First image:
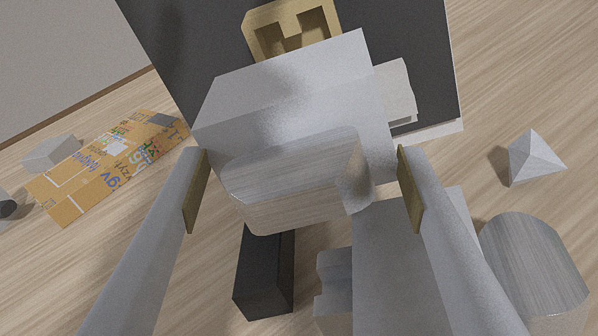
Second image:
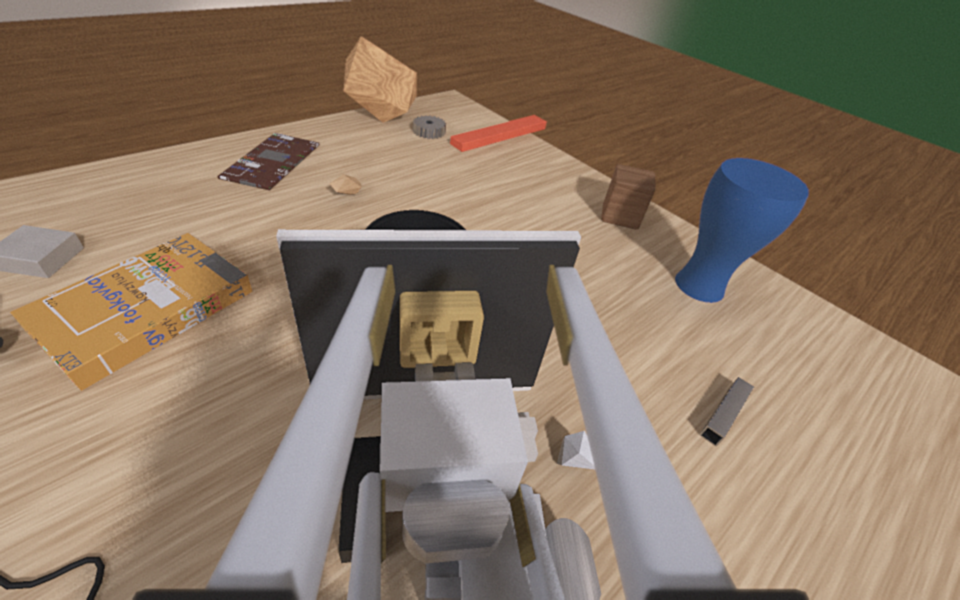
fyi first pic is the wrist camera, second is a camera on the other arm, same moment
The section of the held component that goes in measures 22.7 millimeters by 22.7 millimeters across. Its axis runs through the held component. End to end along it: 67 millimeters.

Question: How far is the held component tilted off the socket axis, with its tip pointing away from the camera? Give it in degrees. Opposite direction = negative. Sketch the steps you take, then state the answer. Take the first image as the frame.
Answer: If it were straight, the held component would be seen about 24° from end-on
It's seen about 24° from end-on
Its back end leans 24 - 24 = 0°
=> 0
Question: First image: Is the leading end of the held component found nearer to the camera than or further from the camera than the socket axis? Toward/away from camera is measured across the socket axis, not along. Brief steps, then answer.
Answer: The first image: tip at [303, 82], socket at [299, 51]
The second image: tip at [442, 379], socket at [440, 341]
Let g be the gap along the axis, d the offset away from the first image's camera, and s the offset to the right in the first image
s ≈ 1.7 mm
In the first image it looks 10.3 mm out along the axis: 0.34 g + 0.94 d - 0.01 s = 10.3
In the second image it looks 15.2 mm out along the axis: 0.77 g + 0.57 d + 0.3 s = 15.2
Solving: g = 15.0 mm, d = 5.6 mm
=> further
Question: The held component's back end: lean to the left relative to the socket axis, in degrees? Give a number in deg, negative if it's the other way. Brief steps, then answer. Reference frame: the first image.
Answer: Tip at [303, 82]
50 mm back along its center line: [299, 166]
If it were straight, that would be at [304, 165]
The difference has a component of 4.1 px to the left
At about 3.98 px/mm, that's 4.1 / 3.98 = 1.0 mm
Its back end leans asin(1.0 / 50) = 1° that way, so its tip points to the right
=> 1
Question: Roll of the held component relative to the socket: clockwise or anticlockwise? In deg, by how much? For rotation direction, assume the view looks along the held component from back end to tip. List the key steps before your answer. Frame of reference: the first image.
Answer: Across its tip, its midline runs from [274, 91] to [333, 72]
Matched to the socket, that would run from [274, 91] to [333, 72]
So it's rolled about 0°
=> 0 deg
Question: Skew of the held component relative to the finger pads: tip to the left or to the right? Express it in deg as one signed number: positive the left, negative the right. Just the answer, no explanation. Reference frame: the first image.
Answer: -1
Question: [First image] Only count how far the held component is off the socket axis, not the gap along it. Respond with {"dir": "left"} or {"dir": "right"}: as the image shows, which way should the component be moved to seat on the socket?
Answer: {"dir": "left"}
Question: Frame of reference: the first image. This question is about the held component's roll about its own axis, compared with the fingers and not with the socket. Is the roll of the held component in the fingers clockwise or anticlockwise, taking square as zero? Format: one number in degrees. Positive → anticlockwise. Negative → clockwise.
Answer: 19
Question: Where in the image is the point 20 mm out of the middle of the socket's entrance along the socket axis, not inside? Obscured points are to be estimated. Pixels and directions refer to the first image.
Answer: [298, 73]
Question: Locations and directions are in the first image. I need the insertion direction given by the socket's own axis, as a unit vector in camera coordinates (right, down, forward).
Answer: [0.00, -0.59, 0.81]
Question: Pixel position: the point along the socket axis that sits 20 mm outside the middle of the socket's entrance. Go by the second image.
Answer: [445, 380]
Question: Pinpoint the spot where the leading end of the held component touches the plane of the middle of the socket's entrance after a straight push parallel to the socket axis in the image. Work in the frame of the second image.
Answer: [439, 350]
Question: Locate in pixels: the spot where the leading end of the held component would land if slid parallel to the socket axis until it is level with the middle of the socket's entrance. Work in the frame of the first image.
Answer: [303, 65]
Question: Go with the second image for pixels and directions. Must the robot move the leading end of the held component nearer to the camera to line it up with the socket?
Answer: yes
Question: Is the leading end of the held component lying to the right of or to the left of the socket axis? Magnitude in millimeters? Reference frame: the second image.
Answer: left, 1.1 mm
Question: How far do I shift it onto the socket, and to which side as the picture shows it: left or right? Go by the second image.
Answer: 1.1 mm to the right
